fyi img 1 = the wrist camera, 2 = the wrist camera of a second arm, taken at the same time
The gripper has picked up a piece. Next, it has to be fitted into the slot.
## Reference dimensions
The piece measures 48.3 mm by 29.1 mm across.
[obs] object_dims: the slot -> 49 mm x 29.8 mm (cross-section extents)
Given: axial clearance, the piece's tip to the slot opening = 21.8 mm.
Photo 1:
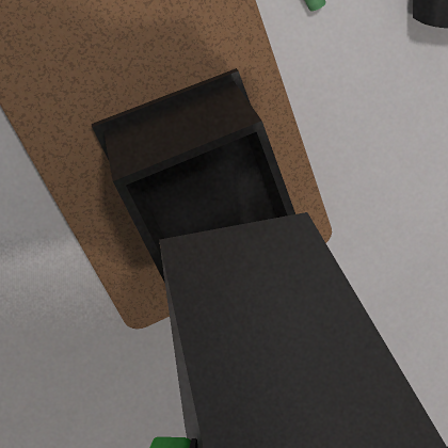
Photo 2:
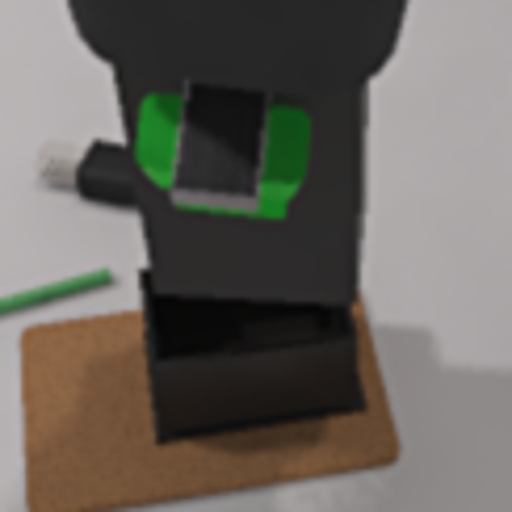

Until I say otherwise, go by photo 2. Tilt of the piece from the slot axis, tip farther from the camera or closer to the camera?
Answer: farther
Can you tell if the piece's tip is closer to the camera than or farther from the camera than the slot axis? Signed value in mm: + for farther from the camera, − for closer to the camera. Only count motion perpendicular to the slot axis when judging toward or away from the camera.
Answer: -3.4
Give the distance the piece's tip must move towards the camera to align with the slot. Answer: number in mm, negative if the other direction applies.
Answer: -3.4
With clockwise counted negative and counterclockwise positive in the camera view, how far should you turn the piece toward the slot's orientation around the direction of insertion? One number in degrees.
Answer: +15.0°
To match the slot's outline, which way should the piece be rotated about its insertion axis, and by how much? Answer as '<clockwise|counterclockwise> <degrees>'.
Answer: counterclockwise 15.0
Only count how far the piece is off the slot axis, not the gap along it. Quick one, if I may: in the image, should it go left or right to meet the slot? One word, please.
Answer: left
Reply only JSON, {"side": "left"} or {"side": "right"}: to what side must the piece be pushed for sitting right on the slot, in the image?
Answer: {"side": "left"}
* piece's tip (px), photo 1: (243,322)
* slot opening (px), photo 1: (230,244)
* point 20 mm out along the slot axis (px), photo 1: (250,292)
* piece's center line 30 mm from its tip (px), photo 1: (279,428)
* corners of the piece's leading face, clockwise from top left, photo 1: (158,238), (306,211), (312,391), (184,426)
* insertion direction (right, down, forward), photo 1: [-0.39, -0.39, 0.83]
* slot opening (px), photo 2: (245,302)
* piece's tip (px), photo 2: (262,253)
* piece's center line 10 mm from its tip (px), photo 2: (260,225)
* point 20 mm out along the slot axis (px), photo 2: (240,249)
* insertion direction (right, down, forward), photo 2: [0.02, 0.62, 0.78]
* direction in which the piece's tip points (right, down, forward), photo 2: [0.01, 0.60, 0.80]
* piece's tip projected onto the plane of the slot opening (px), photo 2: (267,310)
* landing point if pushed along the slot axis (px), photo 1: (221,267)
